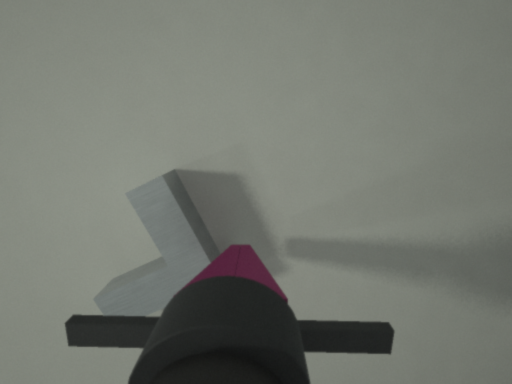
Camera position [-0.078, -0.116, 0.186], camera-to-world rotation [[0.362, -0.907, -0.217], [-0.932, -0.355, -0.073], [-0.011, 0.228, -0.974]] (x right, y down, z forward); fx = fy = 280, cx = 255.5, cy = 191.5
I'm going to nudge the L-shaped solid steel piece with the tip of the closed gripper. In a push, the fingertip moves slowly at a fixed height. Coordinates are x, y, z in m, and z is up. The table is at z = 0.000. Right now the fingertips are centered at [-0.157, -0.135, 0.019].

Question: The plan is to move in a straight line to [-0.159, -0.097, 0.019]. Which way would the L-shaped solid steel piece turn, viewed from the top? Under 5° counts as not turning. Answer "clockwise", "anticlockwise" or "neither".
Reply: anticlockwise
